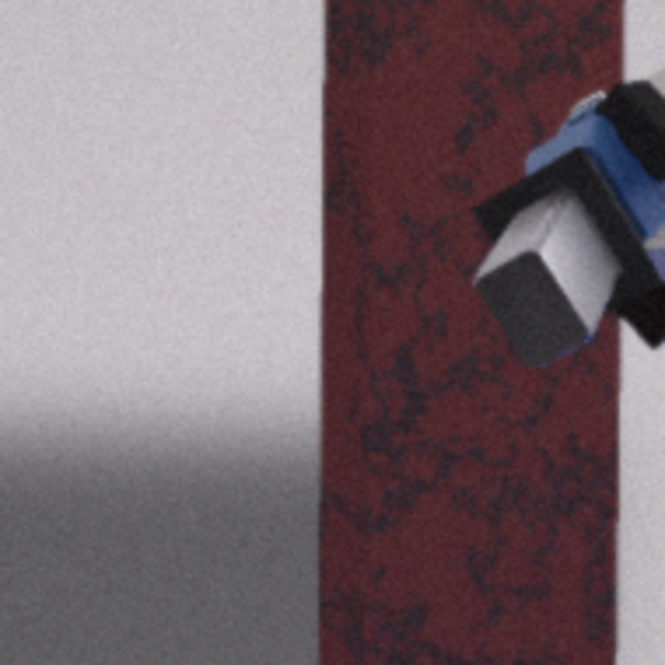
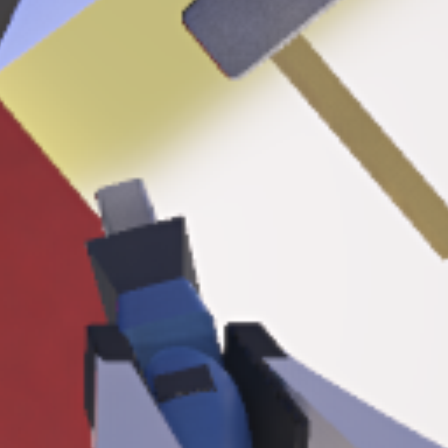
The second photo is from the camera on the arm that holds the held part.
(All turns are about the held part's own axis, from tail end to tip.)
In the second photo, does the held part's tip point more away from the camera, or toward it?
away
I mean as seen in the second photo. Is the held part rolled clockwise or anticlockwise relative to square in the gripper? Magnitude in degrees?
17 degrees anticlockwise
